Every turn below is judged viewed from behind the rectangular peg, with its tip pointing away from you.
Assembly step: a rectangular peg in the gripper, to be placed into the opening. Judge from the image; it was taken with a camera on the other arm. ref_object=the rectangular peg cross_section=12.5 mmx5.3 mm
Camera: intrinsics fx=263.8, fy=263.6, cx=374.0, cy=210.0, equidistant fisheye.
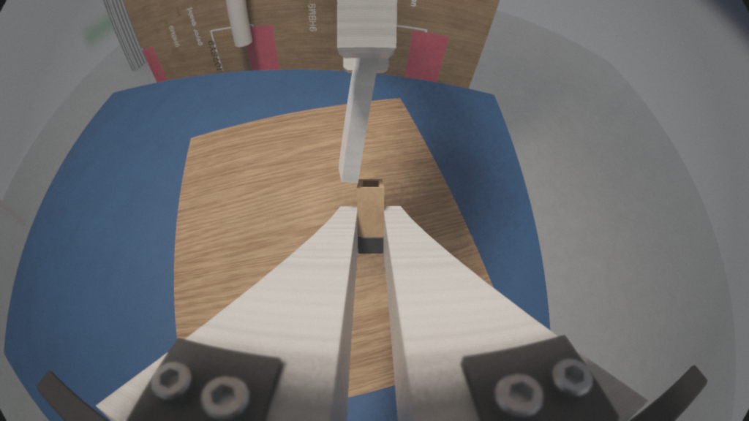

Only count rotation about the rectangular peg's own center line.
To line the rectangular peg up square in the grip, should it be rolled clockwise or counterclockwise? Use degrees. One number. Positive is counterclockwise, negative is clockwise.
-12
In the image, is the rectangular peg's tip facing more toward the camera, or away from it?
Away
